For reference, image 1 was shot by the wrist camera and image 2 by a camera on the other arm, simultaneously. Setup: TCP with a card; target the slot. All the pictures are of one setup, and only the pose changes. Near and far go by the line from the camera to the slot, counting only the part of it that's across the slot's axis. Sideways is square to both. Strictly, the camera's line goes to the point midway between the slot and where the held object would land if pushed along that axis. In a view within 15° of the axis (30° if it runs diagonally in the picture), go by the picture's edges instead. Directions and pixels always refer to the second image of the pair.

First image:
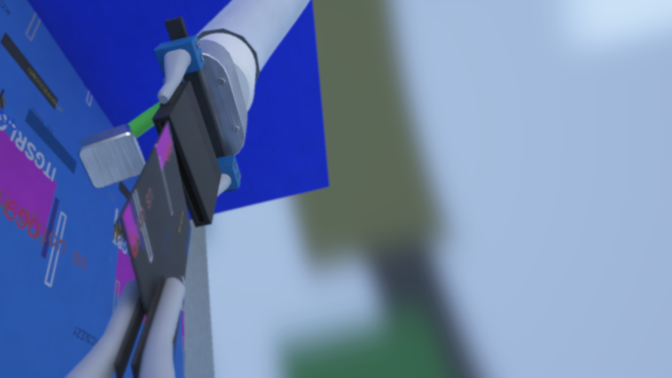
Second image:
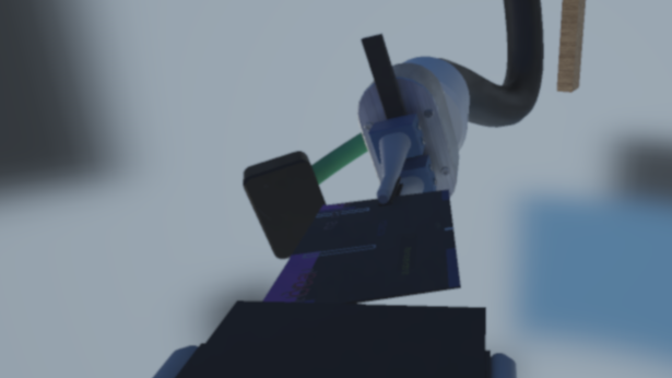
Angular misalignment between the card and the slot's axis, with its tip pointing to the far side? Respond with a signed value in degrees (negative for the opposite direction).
-10.1
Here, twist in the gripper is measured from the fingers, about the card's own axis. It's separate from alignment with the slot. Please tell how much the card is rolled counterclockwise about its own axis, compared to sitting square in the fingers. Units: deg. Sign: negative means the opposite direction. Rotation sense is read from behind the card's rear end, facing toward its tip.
8.2
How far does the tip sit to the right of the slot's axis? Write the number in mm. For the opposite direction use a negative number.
-2.4
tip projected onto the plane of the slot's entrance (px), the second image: (353,316)

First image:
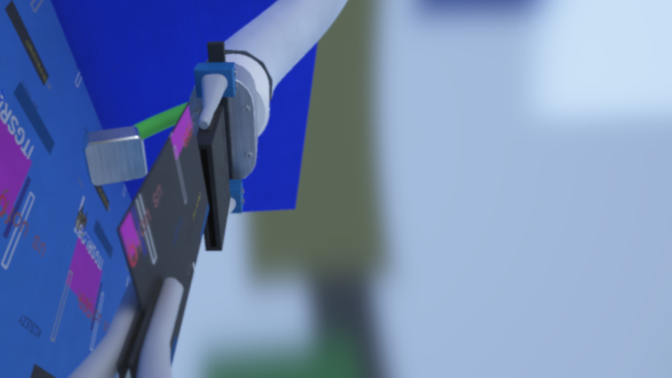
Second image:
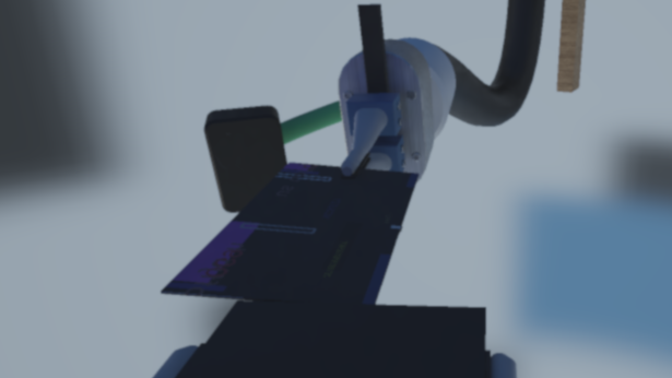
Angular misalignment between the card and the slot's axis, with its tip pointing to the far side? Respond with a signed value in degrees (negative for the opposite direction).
0.0
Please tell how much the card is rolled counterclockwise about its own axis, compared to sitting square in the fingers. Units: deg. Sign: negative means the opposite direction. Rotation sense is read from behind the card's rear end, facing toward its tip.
6.1
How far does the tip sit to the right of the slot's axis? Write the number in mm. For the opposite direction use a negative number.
-23.2
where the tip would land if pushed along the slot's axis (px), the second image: (262,309)

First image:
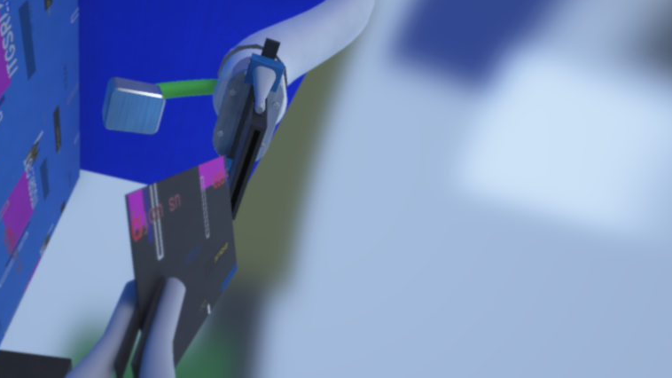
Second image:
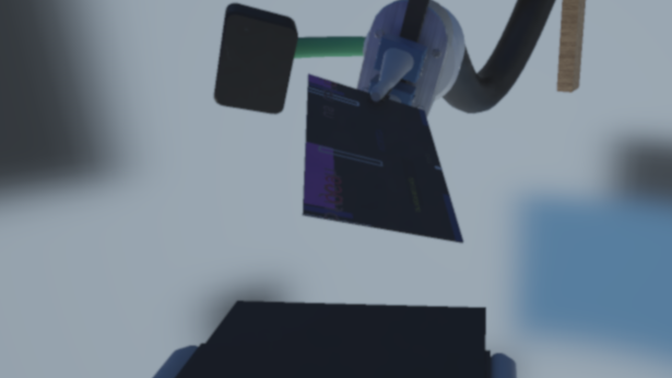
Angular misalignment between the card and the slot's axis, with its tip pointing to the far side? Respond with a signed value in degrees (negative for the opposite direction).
10.0
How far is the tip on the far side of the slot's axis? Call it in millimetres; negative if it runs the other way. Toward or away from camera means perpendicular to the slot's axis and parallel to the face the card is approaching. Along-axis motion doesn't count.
-3.1
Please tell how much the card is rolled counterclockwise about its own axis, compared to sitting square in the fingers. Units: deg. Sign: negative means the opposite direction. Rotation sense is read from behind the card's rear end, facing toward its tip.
6.4
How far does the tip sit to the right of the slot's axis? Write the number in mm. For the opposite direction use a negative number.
-1.5
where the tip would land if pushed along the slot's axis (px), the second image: (361,305)

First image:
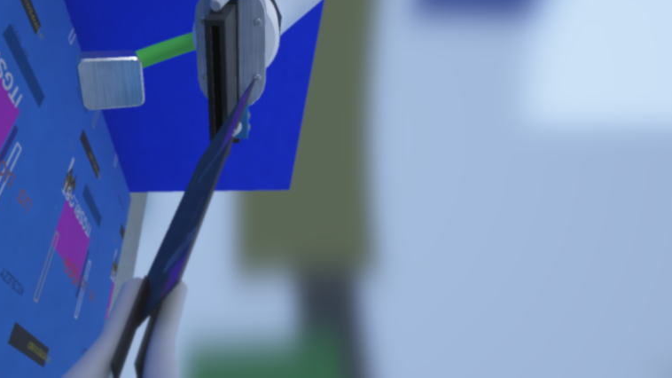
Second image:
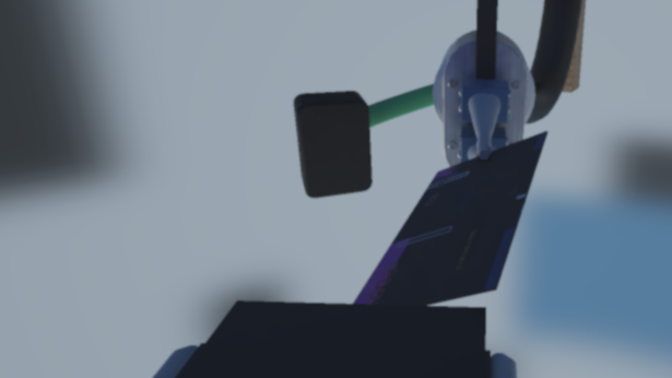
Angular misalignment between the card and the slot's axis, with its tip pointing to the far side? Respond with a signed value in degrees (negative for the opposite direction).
12.8
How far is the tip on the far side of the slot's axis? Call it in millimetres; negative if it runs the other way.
0.5
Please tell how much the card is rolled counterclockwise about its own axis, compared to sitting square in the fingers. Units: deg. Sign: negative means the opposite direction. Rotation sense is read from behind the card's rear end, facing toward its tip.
-29.2
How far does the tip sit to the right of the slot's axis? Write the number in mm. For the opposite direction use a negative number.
11.2
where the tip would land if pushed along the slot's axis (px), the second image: (406,328)

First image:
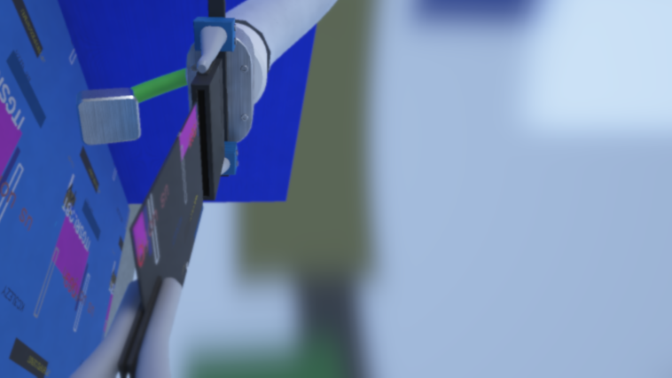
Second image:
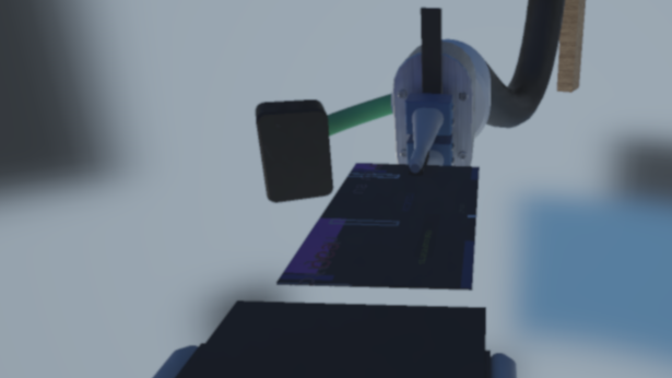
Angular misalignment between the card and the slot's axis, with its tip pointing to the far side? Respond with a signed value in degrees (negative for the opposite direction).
0.0
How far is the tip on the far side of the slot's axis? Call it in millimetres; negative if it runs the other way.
0.0
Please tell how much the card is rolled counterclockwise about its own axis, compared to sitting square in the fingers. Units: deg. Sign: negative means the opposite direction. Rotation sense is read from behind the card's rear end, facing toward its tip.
0.0
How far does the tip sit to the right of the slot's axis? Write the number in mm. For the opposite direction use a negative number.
0.0
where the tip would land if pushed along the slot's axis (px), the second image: (363,316)
